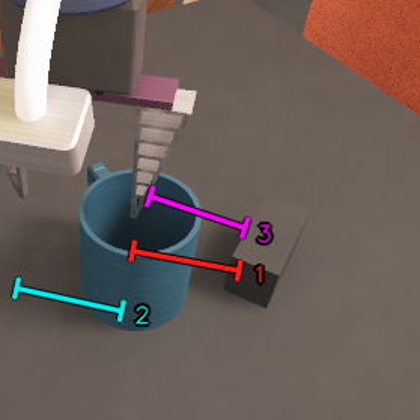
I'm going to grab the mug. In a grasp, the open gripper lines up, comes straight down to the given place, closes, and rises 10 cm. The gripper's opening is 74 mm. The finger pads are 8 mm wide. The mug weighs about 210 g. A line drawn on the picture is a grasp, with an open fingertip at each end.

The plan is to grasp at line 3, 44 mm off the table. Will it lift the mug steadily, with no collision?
No
